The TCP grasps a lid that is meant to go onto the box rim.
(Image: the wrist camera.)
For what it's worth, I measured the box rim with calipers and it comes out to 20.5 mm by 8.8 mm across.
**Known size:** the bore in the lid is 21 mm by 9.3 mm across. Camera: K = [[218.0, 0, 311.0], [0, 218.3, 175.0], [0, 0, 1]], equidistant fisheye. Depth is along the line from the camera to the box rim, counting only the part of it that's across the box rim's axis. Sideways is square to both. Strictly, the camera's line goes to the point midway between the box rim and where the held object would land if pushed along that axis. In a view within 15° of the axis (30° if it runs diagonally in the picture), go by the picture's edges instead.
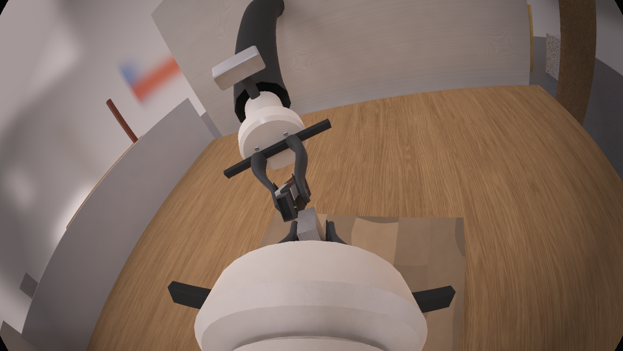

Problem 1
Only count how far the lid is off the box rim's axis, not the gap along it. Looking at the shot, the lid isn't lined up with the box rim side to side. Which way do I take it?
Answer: Left
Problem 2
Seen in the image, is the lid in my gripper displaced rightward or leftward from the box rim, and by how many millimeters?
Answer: Rightward, 22 mm
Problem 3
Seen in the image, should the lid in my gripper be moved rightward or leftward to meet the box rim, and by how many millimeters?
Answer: Leftward, 22 mm
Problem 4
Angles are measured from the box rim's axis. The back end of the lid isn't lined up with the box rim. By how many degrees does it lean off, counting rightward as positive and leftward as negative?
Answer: +9.7°
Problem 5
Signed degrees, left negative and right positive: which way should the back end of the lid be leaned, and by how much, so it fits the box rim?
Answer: -9.7°
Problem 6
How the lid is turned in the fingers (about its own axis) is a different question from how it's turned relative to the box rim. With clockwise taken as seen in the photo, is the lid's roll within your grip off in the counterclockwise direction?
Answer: Yes
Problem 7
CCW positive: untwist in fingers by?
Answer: -19.6°
